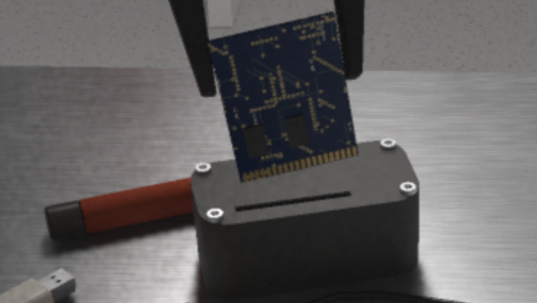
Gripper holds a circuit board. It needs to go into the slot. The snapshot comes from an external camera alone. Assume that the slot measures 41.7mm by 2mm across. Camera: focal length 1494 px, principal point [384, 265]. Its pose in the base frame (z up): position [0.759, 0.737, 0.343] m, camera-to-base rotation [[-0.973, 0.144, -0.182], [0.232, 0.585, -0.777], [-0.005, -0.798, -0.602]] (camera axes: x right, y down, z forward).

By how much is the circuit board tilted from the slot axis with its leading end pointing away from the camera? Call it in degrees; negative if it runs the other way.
2
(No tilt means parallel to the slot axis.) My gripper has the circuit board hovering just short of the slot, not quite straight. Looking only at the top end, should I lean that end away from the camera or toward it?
Away from the camera.
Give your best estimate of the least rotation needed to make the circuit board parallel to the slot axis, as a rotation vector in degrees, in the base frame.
[1, -7, 0]
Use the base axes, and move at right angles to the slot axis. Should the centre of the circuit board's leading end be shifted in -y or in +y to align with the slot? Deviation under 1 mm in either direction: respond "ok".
-y
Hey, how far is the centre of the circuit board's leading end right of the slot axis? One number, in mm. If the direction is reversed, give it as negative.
3
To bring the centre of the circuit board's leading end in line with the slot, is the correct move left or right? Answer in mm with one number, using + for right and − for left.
-3
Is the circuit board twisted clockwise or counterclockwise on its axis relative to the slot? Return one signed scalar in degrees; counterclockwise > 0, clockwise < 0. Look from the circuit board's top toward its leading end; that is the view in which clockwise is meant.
0
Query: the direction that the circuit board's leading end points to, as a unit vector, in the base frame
[-0.13, -0.01, -0.99]
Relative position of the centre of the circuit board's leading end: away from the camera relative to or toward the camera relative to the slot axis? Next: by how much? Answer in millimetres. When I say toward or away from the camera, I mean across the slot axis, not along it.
toward, 22 mm
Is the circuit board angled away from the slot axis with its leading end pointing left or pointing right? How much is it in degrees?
right, 7°
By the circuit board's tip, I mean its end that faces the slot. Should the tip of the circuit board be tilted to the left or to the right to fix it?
The tip should be tilted to the left.
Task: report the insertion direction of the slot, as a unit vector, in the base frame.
[0.00, 0.00, -1.00]
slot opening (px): [293, 201]
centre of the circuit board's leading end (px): [299, 168]
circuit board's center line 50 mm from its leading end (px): [274, 42]
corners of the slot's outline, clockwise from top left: [236, 207], [348, 192], [350, 195], [237, 210]
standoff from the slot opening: 29 mm
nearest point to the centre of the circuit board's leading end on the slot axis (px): [289, 134]
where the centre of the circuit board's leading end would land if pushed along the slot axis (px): [302, 236]
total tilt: 7°
